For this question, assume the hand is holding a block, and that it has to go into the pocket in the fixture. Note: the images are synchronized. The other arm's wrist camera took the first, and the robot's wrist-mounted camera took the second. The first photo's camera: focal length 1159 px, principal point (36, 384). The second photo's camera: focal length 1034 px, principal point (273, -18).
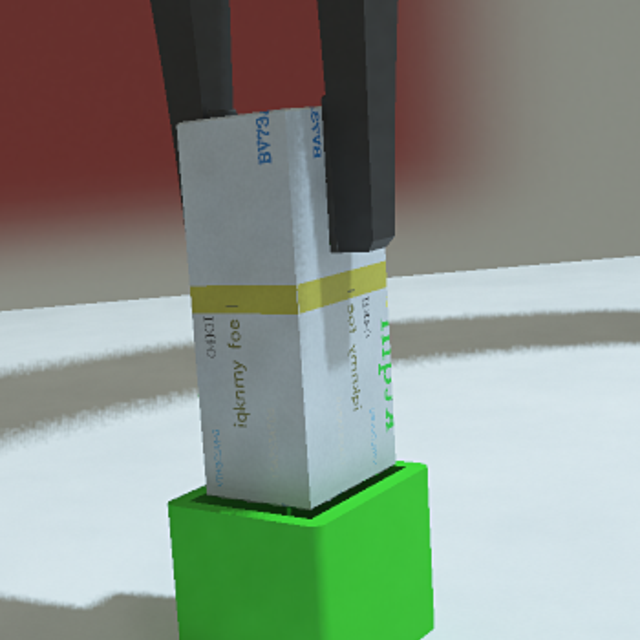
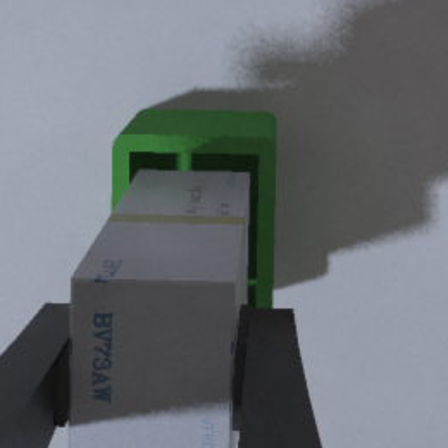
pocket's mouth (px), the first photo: (299, 483)
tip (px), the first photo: (302, 480)
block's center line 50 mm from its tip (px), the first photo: (285, 208)
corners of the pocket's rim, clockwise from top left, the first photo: (188, 501), (289, 454), (406, 466), (311, 519)
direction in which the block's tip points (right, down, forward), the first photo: [0.10, 0.98, 0.18]
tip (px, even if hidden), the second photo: (193, 249)
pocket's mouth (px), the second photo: (192, 241)
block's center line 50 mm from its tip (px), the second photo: (164, 348)
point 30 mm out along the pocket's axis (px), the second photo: (177, 292)
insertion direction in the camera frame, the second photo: [0.00, -0.03, 1.00]
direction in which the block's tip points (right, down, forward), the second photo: [0.00, -0.03, 1.00]
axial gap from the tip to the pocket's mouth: 0.2 mm
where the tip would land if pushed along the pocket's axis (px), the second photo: (193, 249)
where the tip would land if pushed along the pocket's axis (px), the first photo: (303, 481)
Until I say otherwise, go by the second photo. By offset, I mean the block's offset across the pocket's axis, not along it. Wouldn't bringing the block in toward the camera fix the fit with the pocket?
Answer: Yes
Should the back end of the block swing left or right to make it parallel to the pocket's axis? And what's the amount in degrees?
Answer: 0 degrees
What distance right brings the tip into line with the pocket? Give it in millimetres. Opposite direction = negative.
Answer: -0.5
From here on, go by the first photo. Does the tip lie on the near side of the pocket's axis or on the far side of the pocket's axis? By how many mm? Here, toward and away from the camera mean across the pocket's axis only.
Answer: far side, 1.4 mm
